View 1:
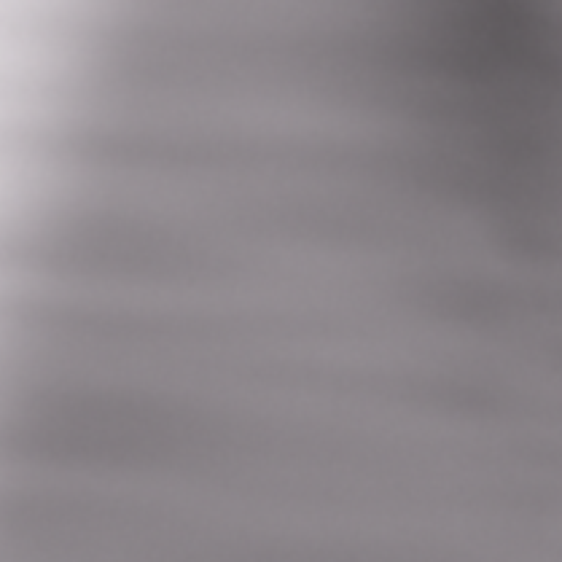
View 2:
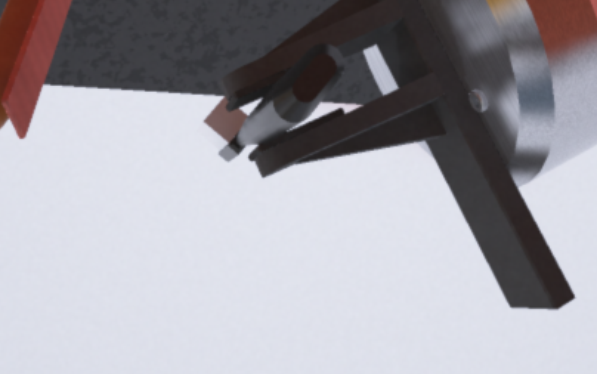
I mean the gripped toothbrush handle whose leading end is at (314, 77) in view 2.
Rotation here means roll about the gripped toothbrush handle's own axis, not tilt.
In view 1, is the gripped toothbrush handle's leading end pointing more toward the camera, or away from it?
away

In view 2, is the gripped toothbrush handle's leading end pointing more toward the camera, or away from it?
toward

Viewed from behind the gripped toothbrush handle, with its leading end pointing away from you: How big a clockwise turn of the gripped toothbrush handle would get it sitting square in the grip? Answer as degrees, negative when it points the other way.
-26
